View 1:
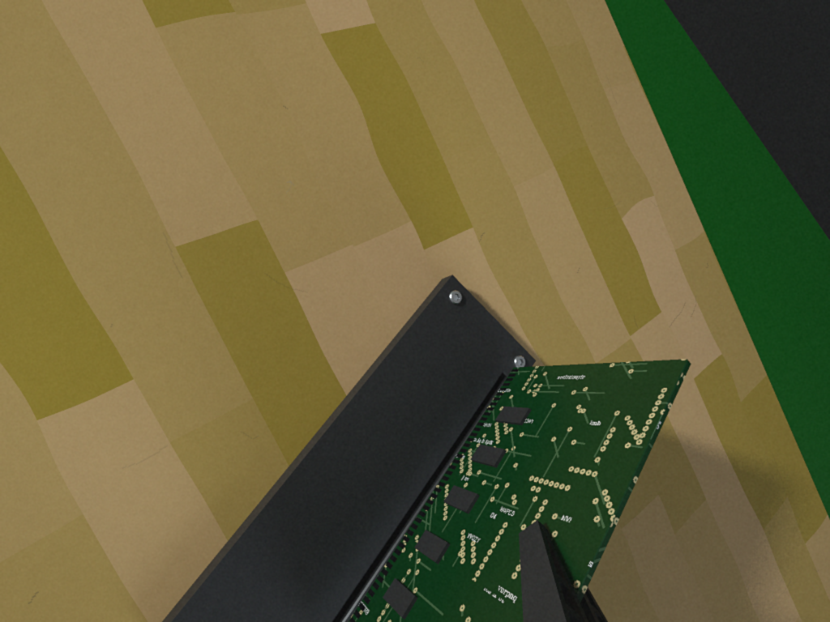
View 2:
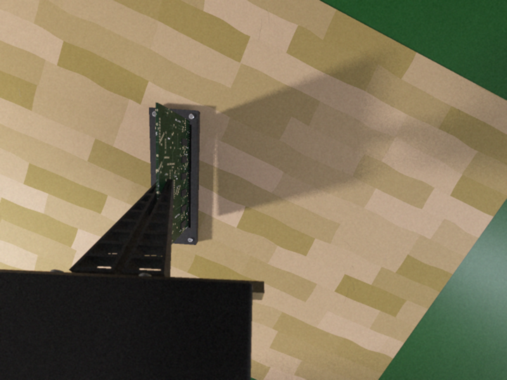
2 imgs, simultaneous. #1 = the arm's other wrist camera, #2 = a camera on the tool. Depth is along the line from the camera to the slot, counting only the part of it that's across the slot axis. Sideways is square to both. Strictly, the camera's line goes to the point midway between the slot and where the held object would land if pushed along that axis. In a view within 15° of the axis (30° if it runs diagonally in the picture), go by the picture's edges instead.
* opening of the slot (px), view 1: [421, 498]
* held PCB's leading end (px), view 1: [433, 493]
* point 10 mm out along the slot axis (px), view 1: [436, 506]
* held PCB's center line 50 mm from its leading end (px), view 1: [548, 543]
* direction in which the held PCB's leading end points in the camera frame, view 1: [-0.44, 0.13, 0.89]
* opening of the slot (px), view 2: [189, 178]
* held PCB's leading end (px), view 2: [188, 175]
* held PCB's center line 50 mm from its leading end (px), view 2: [165, 182]
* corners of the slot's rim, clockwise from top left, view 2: [188, 126], [191, 126], [190, 226], [188, 225]
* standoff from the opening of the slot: 4.7 mm
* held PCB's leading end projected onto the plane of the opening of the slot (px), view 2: [189, 175]
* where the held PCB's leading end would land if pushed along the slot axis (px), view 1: [426, 490]
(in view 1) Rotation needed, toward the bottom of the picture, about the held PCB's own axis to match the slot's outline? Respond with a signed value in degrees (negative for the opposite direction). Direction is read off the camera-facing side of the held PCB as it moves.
0
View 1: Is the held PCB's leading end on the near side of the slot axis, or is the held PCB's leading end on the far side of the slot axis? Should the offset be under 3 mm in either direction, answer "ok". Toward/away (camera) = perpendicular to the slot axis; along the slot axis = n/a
ok
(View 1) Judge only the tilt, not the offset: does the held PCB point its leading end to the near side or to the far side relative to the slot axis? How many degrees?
near side, 1°
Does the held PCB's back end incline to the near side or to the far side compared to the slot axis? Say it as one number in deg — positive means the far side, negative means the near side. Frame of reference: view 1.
1
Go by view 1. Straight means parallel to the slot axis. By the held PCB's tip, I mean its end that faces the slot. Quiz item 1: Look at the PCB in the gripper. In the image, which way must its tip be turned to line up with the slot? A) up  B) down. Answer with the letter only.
A
